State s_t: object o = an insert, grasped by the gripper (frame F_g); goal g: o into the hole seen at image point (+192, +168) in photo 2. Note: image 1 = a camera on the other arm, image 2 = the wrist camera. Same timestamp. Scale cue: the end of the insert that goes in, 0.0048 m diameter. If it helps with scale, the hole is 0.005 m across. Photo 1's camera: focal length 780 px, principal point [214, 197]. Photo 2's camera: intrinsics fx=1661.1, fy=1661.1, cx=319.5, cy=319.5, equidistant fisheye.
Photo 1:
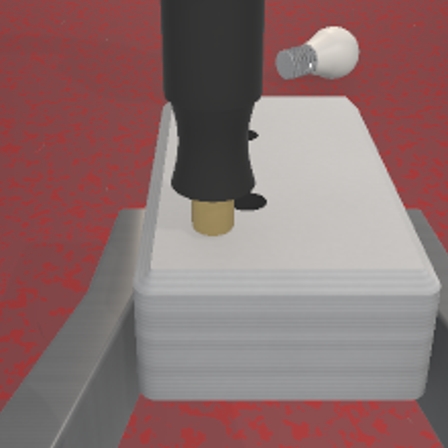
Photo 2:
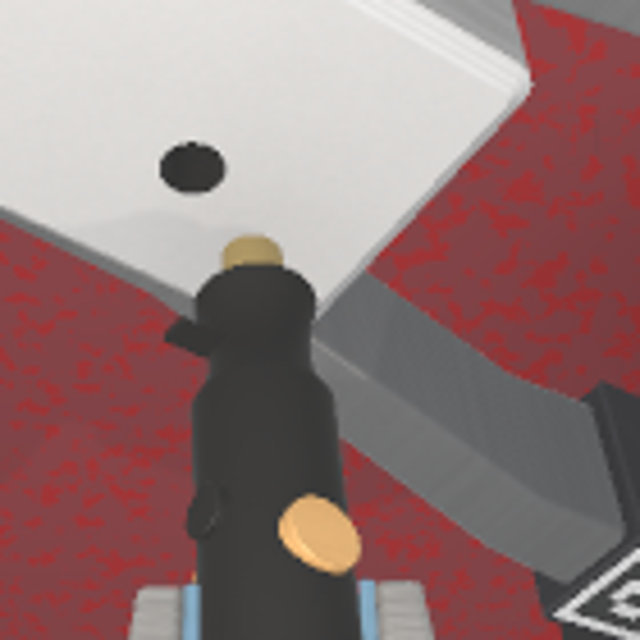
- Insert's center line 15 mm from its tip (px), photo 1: [212, 102]
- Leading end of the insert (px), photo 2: [251, 256]
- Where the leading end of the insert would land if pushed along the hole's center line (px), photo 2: [251, 247]
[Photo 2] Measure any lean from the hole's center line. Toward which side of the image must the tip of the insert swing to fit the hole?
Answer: Right
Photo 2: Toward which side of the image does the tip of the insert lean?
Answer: Left
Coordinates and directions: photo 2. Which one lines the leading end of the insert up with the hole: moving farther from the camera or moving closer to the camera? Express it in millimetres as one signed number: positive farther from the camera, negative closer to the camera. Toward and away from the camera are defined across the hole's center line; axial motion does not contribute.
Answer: -7.9
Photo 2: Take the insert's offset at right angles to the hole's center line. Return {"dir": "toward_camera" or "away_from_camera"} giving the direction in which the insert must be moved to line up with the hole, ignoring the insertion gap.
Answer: {"dir": "toward_camera"}
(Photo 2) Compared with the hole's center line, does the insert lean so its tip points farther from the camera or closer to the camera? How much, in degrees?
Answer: 1 deg closer
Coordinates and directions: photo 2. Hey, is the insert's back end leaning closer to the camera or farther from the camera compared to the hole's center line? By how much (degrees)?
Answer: 1 deg farther
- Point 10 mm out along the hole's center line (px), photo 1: [248, 125]
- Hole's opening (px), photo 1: [246, 201]
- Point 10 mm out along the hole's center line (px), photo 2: [191, 258]
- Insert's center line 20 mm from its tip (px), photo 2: [266, 453]
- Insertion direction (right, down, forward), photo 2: [-0.05, -0.70, 0.72]
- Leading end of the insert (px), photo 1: [213, 225]
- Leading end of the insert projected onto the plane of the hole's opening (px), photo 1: [213, 233]
